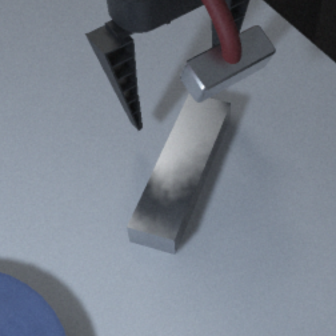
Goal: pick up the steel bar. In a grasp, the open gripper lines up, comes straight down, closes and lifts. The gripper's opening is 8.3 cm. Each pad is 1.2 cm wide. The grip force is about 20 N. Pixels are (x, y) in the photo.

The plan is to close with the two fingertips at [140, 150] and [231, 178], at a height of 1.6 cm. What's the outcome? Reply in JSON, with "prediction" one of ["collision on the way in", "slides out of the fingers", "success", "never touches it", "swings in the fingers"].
{"prediction": "success"}
